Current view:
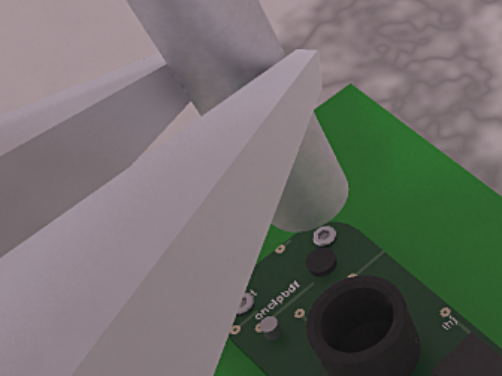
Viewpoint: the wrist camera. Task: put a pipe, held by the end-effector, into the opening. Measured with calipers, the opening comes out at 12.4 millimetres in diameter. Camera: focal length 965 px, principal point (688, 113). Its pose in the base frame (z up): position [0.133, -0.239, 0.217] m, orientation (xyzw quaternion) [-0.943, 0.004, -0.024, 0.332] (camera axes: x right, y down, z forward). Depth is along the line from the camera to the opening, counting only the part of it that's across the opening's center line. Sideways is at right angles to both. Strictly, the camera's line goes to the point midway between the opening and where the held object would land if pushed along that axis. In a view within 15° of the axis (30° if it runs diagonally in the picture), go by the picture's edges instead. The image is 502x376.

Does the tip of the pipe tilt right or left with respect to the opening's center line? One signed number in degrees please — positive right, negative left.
+2
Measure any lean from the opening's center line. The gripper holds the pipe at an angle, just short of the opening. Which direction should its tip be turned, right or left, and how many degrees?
Left, 2 degrees
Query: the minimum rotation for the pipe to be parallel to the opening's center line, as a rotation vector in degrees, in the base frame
[-1, 2, 0]
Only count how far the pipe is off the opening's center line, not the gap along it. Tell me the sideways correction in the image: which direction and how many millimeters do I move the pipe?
Left, 1 mm
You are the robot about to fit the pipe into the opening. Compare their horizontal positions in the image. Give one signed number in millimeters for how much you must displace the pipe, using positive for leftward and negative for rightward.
+1 mm
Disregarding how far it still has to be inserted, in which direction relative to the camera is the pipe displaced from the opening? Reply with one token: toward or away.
away
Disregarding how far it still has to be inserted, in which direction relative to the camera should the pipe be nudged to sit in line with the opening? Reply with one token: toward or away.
toward
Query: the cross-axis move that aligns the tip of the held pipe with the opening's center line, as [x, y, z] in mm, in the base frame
[0.0, -2.0, 0.0]
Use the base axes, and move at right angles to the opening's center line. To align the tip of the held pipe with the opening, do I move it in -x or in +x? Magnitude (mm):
0 mm
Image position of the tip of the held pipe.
(306, 196)
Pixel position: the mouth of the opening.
(356, 317)
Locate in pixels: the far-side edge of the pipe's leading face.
(292, 167)
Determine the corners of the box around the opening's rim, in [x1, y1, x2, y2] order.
[318, 285, 392, 350]
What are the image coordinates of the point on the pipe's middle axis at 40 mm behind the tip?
(198, 5)
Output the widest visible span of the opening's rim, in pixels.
77 px
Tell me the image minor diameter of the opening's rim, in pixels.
61 px
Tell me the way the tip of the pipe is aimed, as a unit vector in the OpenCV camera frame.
[-0.01, 0.61, 0.79]
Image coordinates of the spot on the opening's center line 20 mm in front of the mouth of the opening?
(327, 258)
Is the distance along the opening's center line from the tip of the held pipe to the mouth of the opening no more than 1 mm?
No
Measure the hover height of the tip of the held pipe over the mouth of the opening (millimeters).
34 mm
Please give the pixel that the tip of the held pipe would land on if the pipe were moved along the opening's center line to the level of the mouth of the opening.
(358, 306)
